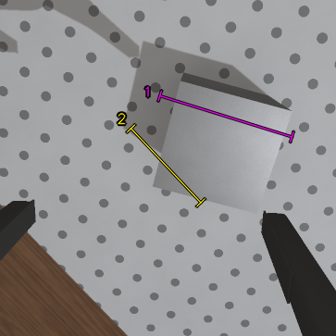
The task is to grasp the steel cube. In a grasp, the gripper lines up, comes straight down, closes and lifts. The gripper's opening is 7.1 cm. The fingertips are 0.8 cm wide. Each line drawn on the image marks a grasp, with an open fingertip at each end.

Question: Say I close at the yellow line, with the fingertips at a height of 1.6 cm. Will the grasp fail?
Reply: Yes
